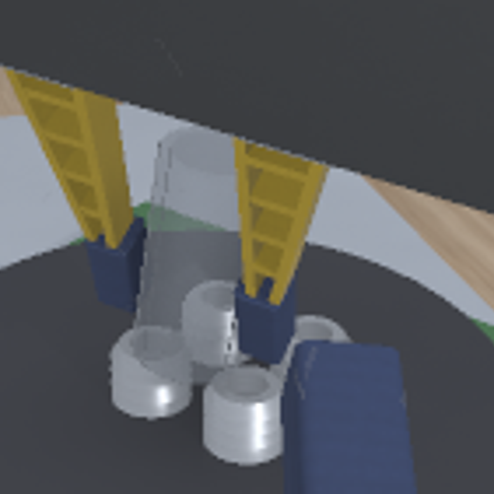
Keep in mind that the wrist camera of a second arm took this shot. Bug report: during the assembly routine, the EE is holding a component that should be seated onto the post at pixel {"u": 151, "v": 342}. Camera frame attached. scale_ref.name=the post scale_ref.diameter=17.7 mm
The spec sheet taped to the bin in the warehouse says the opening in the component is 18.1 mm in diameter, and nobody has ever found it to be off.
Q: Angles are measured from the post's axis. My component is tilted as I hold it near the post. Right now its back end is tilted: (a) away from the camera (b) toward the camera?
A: b

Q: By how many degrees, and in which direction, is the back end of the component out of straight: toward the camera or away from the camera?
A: 3°, toward the camera

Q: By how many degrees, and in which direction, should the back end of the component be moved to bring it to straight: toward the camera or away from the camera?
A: 3°, away from the camera

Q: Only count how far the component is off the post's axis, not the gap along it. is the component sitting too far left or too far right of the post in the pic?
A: too far right

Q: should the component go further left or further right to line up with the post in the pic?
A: further left

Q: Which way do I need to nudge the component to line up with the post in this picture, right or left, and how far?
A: Left, 7.4 mm

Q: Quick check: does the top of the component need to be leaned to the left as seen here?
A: Yes.

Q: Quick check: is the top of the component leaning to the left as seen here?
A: No.

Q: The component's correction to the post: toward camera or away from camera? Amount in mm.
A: Away from camera, 5.7 mm.

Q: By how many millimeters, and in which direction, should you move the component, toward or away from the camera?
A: 5.7 mm away from the camera

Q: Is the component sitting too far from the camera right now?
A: No
